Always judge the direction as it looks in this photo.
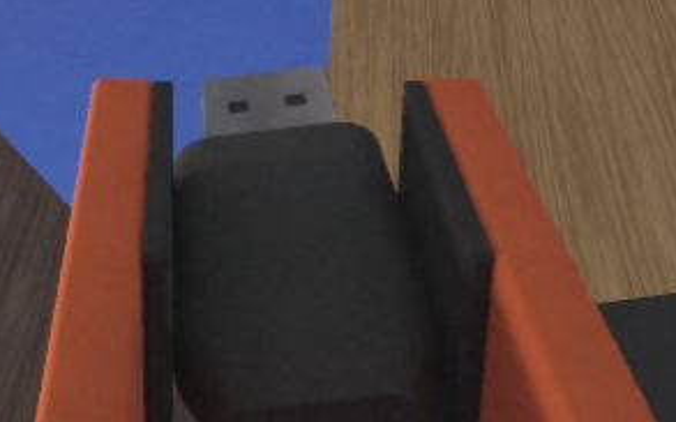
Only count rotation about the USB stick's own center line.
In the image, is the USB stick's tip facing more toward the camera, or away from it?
away
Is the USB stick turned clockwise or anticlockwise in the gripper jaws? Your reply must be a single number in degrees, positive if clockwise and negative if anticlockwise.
-6.9
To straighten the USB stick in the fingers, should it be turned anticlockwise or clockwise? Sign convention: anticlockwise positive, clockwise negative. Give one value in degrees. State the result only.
-6.9
